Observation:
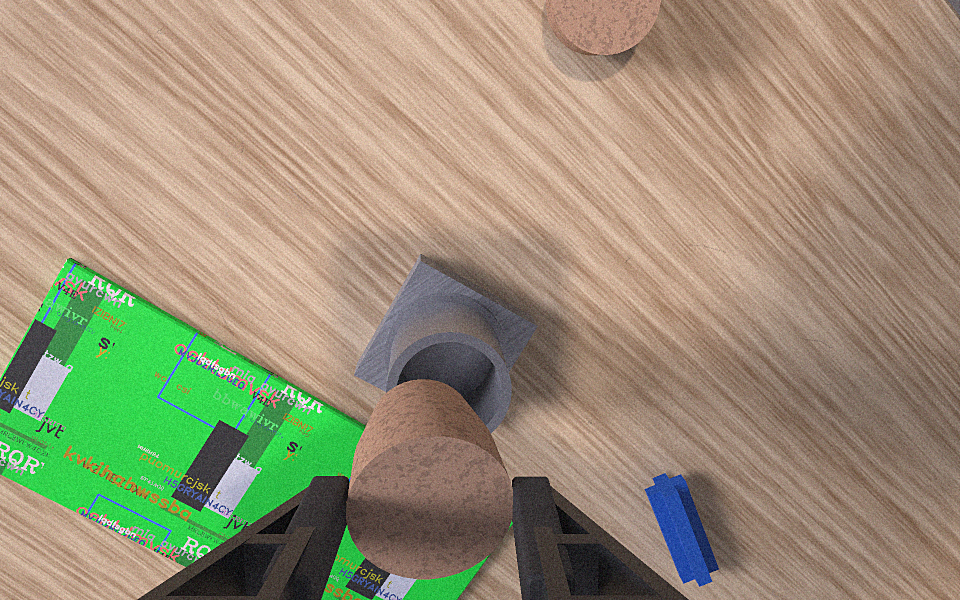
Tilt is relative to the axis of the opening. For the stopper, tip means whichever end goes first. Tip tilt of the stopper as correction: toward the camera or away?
As correction, the tip should be tilted 5.3° away from the camera.

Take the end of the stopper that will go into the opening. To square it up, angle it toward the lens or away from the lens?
Away from the lens

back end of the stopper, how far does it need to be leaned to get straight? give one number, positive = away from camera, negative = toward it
-5.3°

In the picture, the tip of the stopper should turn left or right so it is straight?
right

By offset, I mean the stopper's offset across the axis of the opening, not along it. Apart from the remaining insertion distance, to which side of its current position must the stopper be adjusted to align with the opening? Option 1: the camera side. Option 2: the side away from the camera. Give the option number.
2

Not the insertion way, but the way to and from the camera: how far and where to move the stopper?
9.7 mm farther from the camera

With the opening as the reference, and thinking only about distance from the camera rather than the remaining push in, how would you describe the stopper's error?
Closer to the camera than the target

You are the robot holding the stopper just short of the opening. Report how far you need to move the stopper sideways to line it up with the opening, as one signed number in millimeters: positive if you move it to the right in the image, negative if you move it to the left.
+6.6 mm
